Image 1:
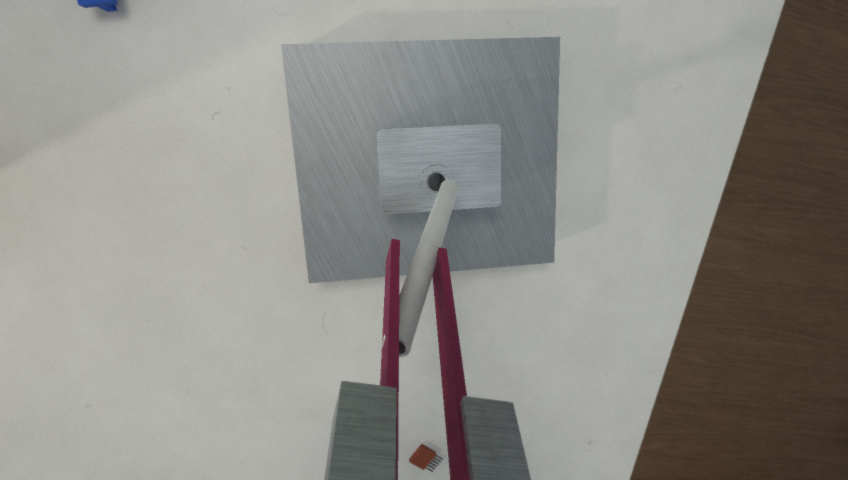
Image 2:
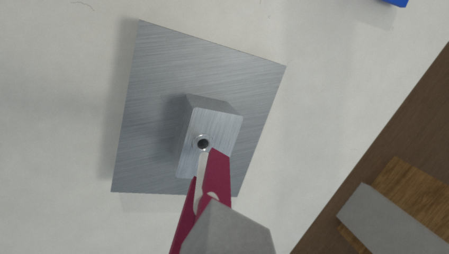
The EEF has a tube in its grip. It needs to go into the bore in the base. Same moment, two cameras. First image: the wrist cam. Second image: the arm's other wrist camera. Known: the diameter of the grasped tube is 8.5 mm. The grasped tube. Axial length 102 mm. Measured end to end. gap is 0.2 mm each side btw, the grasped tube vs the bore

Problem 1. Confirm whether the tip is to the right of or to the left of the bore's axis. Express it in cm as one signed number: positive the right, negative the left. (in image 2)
-0.31
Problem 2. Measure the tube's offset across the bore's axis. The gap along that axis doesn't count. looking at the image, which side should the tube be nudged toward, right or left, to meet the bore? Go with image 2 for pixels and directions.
right
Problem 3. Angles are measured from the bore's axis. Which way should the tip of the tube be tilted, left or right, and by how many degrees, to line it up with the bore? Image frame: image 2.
Left, 2.8 degrees
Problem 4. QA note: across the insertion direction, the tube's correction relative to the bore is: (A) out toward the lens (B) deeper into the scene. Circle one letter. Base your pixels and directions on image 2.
A
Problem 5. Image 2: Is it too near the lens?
No
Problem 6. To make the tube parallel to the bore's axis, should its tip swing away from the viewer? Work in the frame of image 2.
no
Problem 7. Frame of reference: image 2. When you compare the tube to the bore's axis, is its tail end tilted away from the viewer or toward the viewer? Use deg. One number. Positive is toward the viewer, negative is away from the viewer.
26.5
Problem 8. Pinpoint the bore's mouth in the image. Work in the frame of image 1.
[437, 182]
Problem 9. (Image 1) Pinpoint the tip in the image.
[449, 187]
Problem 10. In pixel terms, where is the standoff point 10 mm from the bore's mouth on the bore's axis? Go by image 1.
[440, 184]
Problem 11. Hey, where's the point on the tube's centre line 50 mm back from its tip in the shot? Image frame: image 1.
[429, 246]
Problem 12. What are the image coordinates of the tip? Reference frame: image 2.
[204, 157]
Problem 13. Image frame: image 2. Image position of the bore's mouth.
[203, 144]
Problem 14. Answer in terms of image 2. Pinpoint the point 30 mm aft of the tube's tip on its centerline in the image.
[205, 165]
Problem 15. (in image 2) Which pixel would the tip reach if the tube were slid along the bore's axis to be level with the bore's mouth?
[200, 148]
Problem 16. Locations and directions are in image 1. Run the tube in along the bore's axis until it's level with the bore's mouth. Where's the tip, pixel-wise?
[444, 184]
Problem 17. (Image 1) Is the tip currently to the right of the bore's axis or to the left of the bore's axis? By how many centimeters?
right, 0.36 cm
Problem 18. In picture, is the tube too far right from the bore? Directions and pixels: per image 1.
Yes
